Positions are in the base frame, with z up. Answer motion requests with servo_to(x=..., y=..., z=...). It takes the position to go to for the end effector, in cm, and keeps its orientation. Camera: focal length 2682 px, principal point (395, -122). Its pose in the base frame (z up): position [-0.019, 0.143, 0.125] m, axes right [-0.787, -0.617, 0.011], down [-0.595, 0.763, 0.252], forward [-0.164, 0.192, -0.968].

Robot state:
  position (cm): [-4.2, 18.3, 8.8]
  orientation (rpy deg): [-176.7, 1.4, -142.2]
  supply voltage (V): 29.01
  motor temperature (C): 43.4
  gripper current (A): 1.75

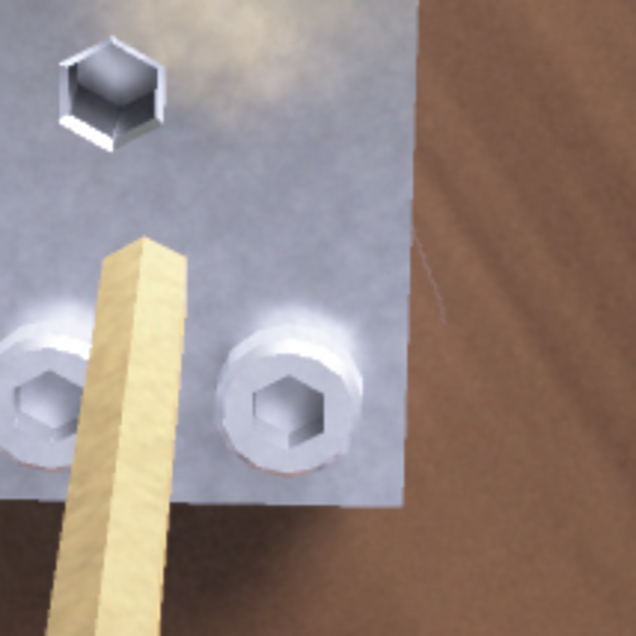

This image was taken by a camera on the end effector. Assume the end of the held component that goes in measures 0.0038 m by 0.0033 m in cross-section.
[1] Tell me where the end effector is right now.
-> [-4.2, 18.3, 8.8]
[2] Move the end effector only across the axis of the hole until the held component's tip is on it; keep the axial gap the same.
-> servo_to(x=-3.8, y=18.1, z=8.8)
